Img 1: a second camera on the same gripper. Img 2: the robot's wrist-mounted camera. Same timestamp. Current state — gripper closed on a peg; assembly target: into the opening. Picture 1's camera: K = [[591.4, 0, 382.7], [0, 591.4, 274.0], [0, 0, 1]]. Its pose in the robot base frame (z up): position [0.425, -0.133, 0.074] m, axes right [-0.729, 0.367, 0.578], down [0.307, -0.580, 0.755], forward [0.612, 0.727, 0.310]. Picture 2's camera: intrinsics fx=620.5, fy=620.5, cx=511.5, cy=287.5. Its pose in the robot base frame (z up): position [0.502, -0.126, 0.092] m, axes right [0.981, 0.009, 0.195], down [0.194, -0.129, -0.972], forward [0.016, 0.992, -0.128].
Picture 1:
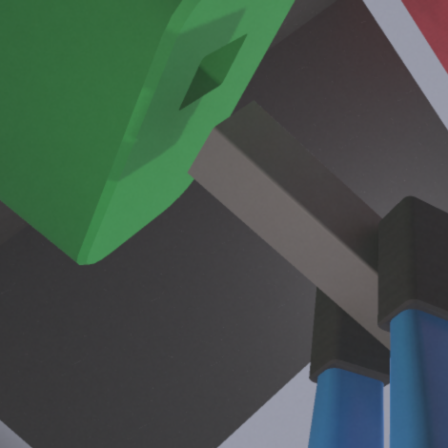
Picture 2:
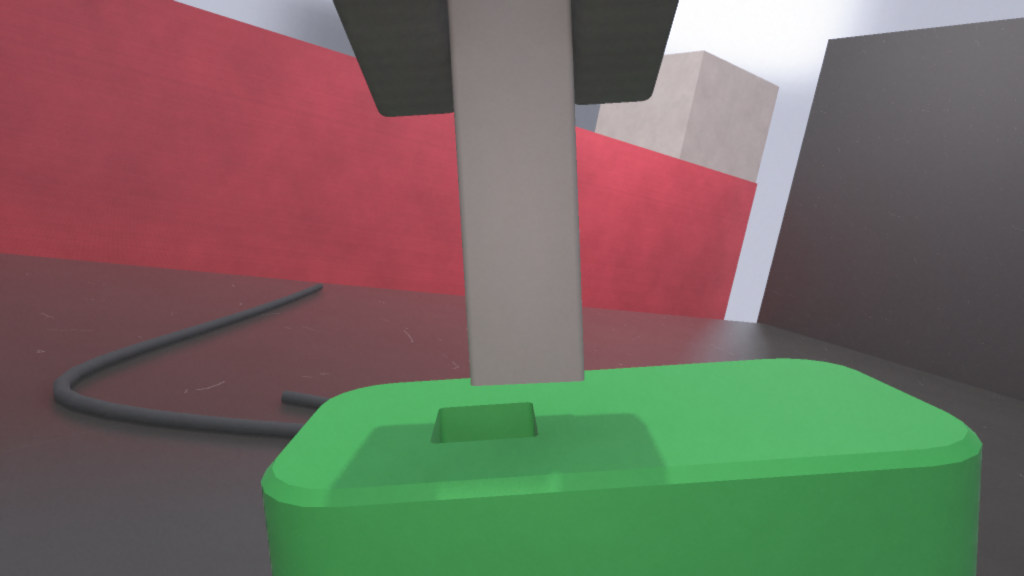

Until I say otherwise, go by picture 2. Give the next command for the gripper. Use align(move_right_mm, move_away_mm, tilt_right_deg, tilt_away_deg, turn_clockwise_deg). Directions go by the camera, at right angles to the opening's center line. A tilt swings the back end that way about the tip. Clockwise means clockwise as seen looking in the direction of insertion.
align(-6.0, 5.3, 0, 0, -2)
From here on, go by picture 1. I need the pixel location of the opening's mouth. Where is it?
[213, 72]
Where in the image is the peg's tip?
[220, 136]
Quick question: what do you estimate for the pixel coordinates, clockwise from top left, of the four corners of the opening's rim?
[202, 57], [248, 32], [221, 84], [177, 111]
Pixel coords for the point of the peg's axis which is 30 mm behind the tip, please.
[339, 243]
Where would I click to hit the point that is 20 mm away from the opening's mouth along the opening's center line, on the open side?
[294, 146]
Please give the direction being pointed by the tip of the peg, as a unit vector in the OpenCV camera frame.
[-0.74, -0.66, -0.15]
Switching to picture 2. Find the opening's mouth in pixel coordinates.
[485, 421]
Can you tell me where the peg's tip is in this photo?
[526, 368]
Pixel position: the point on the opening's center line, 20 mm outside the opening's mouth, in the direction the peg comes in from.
[475, 278]
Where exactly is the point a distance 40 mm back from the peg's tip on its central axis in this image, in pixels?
[511, 43]
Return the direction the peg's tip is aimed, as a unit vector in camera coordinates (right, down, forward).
[0.05, 0.99, 0.14]
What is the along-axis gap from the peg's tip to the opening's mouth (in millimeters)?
8.6 mm
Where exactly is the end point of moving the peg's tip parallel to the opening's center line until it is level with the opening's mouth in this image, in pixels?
[530, 432]
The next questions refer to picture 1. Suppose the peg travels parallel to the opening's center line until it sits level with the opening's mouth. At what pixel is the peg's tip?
[185, 104]
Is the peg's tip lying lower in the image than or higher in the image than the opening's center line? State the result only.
lower
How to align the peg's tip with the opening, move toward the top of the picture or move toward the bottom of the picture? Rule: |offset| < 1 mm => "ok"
up
